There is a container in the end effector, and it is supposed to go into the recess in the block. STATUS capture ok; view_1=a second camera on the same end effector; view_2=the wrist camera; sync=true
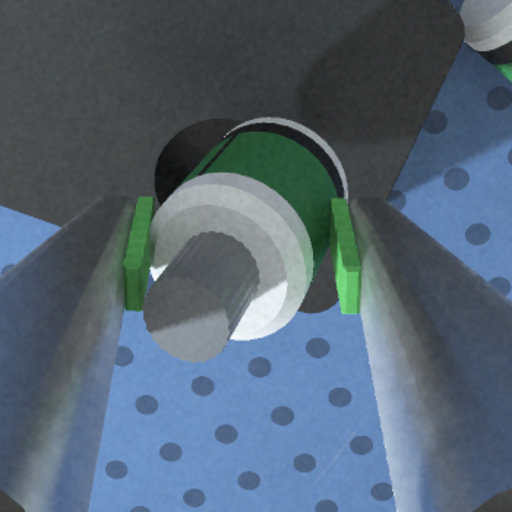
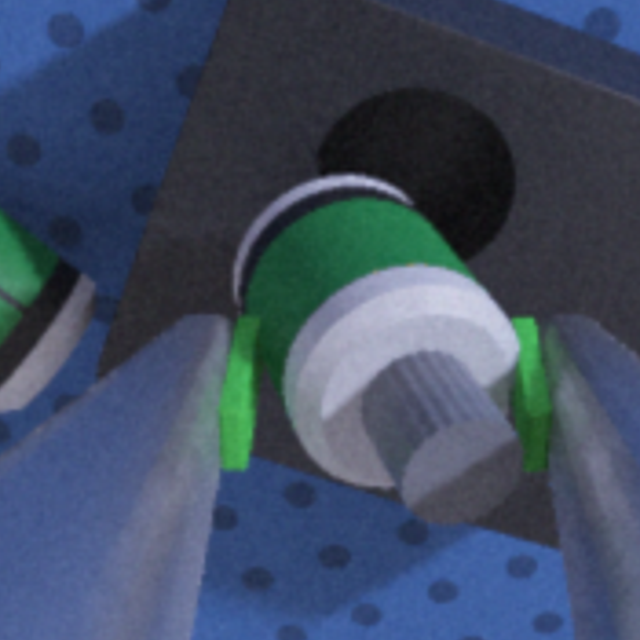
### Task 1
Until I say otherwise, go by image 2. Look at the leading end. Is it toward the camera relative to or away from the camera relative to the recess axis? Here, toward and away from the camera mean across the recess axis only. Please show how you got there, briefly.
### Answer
Image 2: leading end at (328,262), recess at (413,184)
Image 1: leading end at (281,179), recess at (222,182)
Let g be the gap along the axis, d the offset away from image 2's camera, and s the offset to the right in image 2
s ≈ -9.5 mm
In image 2 it looks 8.3 mm out along the axis: 0.38 g + 0.92 d + 0.07 s = 8.3
In image 1 it looks -0.8 mm out along the axis: 0.46 g - 0.89 d + 0.02 s = -0.8
Solving: g = 9.7 mm, d = 5.7 mm
Answer: Away
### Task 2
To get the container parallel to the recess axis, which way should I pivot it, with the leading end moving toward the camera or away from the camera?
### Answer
Away
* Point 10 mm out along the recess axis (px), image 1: (221,210)
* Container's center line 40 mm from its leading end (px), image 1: (190,312)
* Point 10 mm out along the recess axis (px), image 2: (415,219)
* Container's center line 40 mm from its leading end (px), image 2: (457,463)
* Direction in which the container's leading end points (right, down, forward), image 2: [-0.28, -0.28, 0.92]
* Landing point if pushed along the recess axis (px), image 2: (332,227)
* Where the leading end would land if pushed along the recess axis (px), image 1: (278,153)
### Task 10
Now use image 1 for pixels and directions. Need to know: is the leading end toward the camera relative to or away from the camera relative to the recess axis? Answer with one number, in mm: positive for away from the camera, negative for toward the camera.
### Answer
-5.3
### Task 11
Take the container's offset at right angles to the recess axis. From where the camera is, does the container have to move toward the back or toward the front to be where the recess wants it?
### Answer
back
